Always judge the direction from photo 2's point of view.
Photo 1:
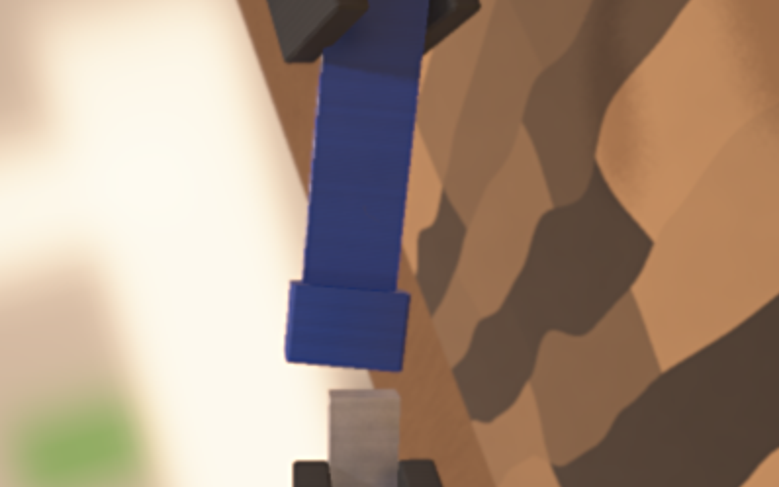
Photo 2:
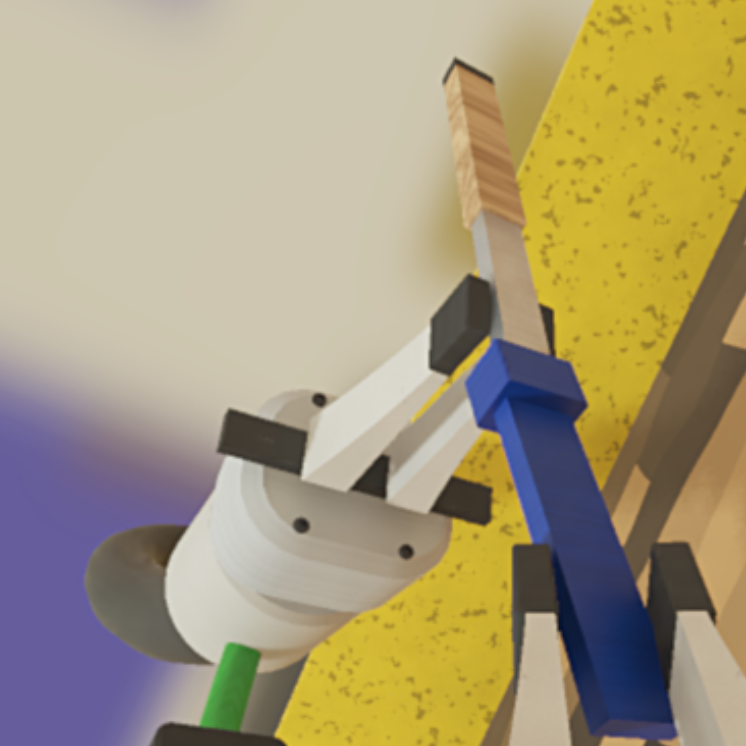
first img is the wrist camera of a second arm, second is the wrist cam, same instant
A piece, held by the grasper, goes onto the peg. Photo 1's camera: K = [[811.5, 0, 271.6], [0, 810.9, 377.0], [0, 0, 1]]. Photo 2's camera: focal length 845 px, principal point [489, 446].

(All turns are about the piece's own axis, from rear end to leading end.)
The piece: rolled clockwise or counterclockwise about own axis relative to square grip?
clockwise
